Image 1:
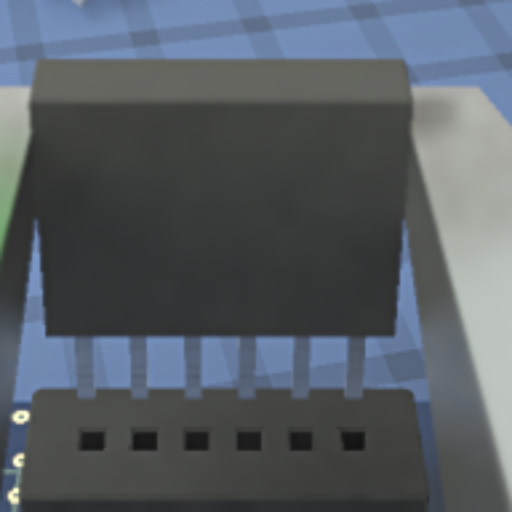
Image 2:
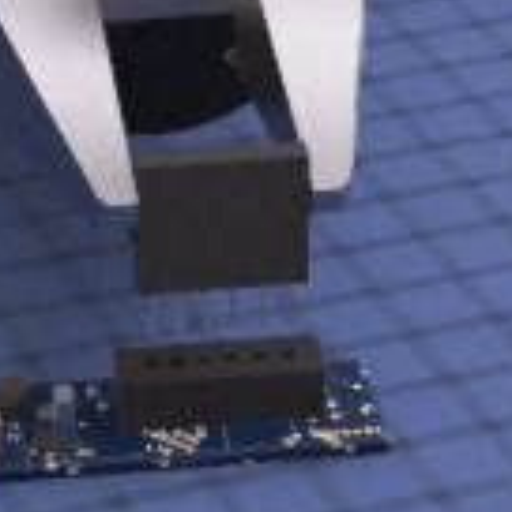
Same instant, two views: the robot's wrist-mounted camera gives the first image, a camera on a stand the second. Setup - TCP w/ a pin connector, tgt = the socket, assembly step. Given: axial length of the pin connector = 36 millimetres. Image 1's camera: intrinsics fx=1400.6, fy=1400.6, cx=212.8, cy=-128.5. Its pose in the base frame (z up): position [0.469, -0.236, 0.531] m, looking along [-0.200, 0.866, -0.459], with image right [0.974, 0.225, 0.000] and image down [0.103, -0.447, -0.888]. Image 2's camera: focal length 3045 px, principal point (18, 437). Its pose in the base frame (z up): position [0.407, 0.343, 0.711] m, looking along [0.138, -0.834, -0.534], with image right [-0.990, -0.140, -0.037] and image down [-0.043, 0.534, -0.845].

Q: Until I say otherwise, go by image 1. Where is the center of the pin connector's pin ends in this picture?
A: (219, 391)
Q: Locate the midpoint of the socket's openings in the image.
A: (223, 438)
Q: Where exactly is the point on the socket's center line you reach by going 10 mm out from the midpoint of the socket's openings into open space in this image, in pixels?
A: (223, 364)
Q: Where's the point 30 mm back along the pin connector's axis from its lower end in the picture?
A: (220, 140)
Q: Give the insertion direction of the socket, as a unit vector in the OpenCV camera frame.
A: [0.00, 0.89, 0.46]
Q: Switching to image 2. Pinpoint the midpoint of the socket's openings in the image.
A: (218, 357)
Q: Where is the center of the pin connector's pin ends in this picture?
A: (220, 328)
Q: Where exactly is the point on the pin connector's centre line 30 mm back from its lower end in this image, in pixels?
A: (220, 185)
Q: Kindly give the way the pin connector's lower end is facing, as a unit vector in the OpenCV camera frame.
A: [0.04, 0.84, 0.53]
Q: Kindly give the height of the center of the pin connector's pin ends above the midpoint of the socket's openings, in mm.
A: 6 mm
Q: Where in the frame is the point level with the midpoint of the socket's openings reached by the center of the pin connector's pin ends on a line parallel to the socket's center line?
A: (220, 357)
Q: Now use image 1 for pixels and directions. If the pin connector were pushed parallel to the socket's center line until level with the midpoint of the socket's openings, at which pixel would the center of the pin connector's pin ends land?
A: (219, 438)
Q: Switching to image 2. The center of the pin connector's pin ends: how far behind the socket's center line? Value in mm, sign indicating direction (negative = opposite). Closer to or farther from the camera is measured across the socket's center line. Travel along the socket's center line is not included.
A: 0
